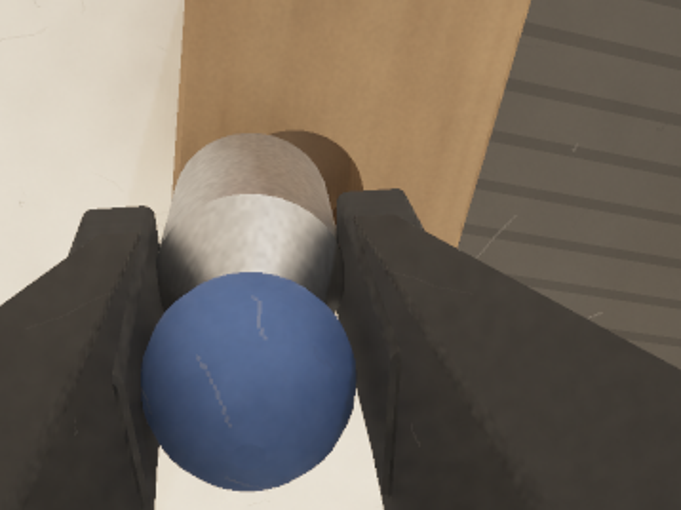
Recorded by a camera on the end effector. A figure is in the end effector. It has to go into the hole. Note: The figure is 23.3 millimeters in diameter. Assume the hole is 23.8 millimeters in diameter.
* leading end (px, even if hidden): (251, 206)
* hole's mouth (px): (292, 200)
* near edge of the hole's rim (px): (282, 131)
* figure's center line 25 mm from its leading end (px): (250, 292)
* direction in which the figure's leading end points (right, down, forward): [-0.05, -0.49, 0.87]
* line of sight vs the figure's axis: 24°
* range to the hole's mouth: 11.0 cm
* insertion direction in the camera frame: [-0.09, -0.49, 0.87]
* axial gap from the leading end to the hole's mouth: 7.6 mm
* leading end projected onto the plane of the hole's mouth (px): (249, 187)
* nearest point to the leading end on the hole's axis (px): (296, 219)

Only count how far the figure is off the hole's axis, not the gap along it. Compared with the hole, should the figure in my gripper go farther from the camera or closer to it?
It should go farther from the camera.

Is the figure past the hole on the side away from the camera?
No

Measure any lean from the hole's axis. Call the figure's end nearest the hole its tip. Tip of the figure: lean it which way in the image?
Left

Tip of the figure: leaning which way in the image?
Right

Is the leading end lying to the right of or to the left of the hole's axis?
left
